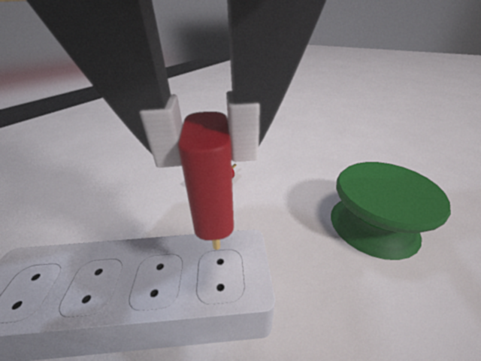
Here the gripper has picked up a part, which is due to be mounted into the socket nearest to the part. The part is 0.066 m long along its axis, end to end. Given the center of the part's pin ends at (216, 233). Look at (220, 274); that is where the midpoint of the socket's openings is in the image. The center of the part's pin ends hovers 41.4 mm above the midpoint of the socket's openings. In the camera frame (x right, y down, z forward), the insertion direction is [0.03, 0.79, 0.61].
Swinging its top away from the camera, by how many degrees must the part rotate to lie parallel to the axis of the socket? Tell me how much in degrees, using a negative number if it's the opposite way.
-1
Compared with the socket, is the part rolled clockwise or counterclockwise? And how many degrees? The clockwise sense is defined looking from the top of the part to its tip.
Counterclockwise, 1 degree
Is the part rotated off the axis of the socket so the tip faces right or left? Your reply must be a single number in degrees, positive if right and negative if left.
-1
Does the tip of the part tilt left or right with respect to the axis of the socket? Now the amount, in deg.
Left, 1 degree
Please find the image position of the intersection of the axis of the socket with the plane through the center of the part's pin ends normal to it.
(214, 234)
